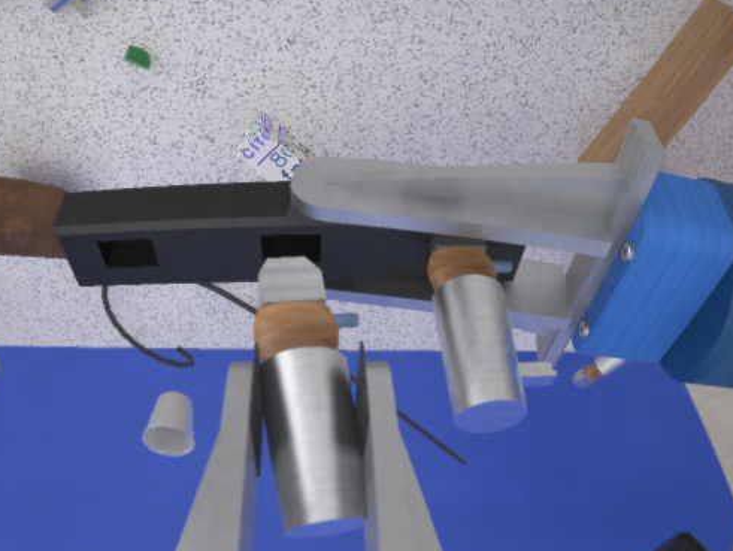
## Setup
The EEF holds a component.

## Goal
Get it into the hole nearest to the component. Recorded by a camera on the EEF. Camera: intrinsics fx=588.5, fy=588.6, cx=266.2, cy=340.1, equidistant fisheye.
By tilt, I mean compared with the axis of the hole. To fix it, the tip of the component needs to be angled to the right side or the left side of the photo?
It needs to be angled to the right side.
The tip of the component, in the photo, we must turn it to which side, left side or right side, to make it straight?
right
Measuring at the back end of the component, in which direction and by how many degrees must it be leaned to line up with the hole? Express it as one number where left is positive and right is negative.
+8.6°
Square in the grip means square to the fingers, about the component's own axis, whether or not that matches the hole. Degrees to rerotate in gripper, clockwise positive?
-8.2°
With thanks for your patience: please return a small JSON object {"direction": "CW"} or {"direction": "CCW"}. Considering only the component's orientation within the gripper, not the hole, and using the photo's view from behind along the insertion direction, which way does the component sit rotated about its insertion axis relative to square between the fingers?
{"direction": "CW"}
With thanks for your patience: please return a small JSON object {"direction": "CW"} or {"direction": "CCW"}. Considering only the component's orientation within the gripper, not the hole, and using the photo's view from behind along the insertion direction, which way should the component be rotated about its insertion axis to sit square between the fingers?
{"direction": "CCW"}
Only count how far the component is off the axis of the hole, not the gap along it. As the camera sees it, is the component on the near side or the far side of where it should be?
the near side
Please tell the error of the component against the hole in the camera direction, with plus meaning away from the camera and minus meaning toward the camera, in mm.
-13.0 mm
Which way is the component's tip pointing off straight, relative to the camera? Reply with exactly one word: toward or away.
toward
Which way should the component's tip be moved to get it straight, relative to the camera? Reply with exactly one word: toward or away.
away
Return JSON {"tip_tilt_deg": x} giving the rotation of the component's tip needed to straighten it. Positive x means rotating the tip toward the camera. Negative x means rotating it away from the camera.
{"tip_tilt_deg": -5.2}
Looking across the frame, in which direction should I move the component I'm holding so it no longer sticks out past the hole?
To the right.
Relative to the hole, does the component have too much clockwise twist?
Yes.
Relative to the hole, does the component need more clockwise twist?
No.
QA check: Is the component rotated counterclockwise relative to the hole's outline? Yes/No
No
